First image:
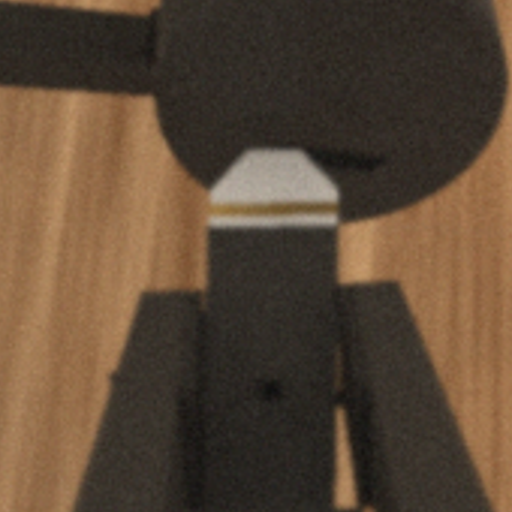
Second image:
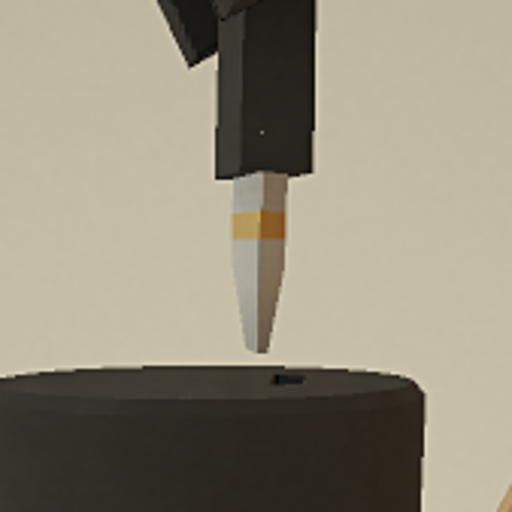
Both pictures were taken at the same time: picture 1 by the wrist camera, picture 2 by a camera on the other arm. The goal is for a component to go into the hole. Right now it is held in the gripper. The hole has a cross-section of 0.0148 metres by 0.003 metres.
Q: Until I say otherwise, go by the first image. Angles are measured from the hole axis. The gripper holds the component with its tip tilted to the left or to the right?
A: The tip is tilted to the right.
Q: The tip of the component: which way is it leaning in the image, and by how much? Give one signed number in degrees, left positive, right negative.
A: -2°
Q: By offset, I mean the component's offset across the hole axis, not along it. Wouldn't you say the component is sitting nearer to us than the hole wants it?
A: Yes
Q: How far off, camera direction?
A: 4.4 mm too close to the camera.
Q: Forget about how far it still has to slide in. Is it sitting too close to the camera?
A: Yes
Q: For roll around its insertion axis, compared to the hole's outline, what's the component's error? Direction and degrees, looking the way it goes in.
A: Counterclockwise 12°
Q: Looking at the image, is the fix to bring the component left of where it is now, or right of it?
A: The fix is to bring it right.
